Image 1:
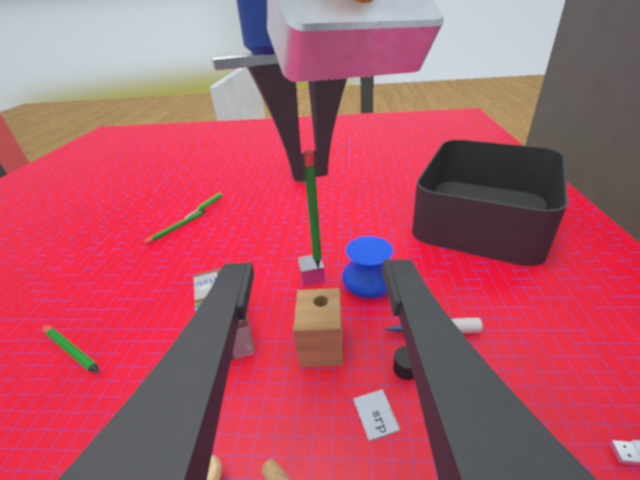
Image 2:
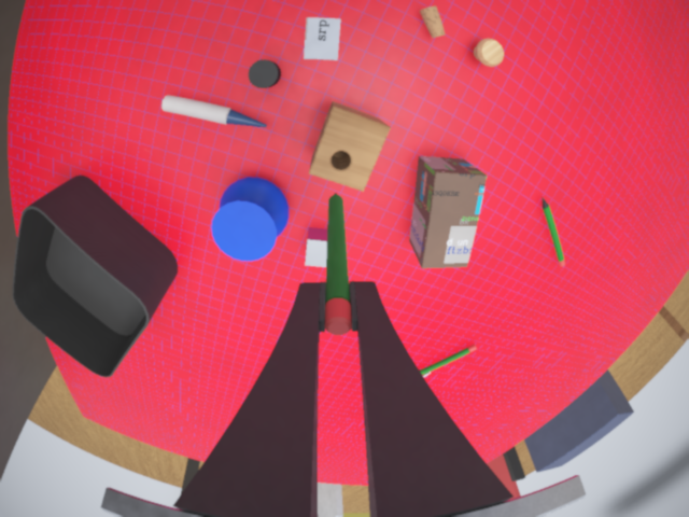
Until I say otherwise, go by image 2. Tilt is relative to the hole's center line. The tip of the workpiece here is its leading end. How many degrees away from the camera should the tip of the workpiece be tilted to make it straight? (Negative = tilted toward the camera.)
2°

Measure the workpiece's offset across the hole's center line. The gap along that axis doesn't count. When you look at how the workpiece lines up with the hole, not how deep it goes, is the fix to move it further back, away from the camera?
No

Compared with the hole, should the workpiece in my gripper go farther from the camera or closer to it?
It should go closer to the camera.

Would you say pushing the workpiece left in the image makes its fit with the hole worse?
Yes
